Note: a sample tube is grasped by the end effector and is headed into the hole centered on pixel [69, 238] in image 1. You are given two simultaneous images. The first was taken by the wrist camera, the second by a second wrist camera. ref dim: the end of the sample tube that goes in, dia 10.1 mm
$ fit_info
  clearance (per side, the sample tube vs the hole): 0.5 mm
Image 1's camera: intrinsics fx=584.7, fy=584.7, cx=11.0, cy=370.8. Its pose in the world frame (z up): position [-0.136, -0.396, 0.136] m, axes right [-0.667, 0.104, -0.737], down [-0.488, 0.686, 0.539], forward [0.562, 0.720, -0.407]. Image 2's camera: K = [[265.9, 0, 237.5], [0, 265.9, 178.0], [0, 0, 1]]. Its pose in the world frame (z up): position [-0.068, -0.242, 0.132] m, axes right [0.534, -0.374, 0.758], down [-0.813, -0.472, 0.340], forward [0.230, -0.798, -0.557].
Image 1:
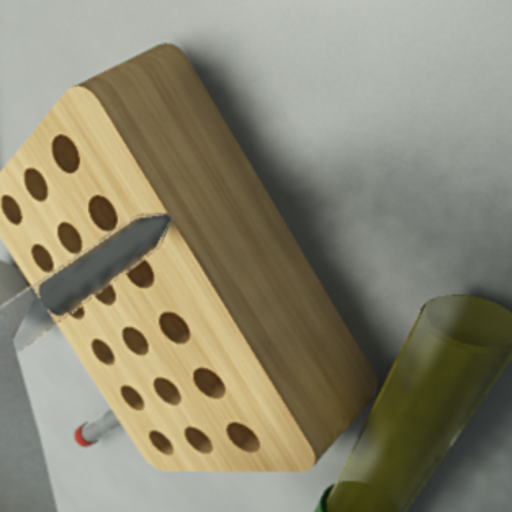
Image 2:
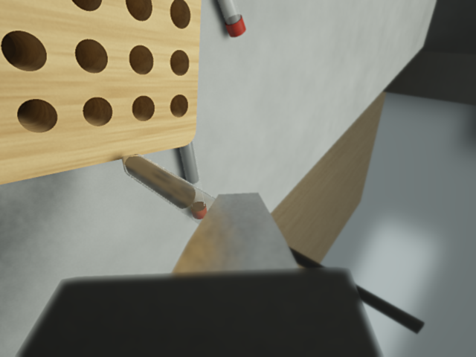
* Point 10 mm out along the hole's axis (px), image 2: [156, 62]
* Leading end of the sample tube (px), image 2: [124, 158]
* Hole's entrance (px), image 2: [141, 60]
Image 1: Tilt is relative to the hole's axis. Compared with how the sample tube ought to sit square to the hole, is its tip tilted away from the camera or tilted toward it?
Away from the camera
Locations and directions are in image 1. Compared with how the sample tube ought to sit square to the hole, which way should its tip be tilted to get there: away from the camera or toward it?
Toward it
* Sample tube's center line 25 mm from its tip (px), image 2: [157, 179]
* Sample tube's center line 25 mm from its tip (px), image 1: [103, 263]
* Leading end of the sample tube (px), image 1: [168, 217]
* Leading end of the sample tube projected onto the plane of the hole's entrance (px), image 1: [168, 216]
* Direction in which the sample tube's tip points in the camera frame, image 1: [0.72, -0.54, 0.43]
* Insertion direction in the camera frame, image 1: [0.74, -0.54, 0.41]
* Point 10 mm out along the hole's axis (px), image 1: [46, 252]
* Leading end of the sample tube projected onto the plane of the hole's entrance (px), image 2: [124, 158]
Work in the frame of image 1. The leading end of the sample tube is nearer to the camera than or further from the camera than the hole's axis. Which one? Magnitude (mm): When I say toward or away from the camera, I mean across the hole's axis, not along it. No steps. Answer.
Nearer, 40.1 mm
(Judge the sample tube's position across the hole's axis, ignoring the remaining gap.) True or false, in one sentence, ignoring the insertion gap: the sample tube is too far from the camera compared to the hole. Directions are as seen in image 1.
False, it is not too far from the camera.
